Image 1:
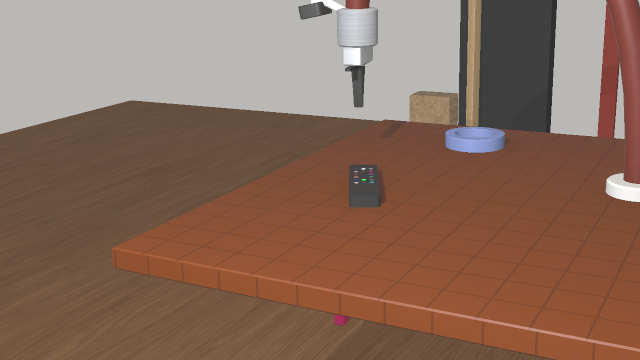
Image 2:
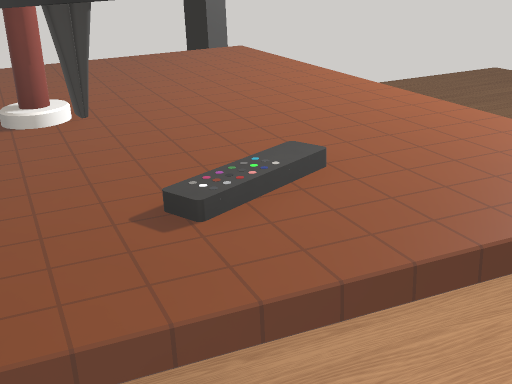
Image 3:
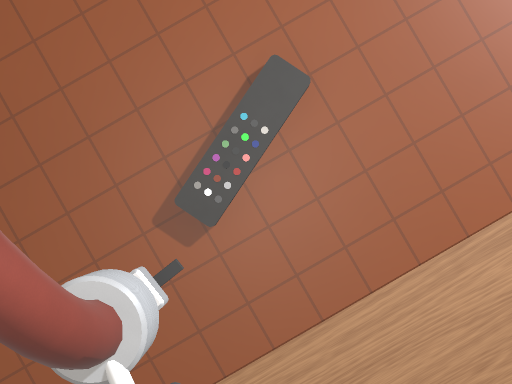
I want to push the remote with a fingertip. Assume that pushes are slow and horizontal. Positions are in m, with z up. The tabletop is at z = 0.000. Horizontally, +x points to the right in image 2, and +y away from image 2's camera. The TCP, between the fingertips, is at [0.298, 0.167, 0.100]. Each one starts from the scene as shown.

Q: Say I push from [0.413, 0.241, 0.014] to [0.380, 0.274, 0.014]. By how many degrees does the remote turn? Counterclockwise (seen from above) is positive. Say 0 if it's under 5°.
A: -18

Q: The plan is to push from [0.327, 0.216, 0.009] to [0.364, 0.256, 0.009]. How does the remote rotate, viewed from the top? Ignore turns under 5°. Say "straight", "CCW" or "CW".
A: straight

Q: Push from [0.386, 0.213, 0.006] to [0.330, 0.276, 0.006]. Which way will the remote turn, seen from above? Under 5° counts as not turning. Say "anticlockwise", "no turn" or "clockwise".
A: clockwise
